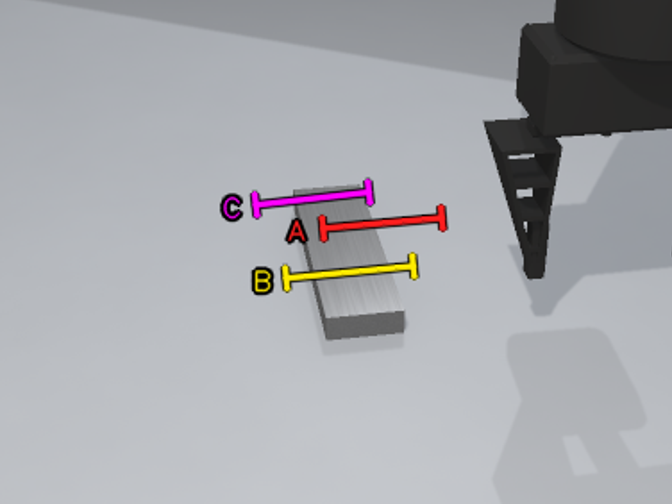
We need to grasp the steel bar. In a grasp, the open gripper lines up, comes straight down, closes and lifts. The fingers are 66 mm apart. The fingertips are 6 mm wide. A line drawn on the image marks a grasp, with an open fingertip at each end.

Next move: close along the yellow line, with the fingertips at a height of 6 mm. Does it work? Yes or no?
Yes
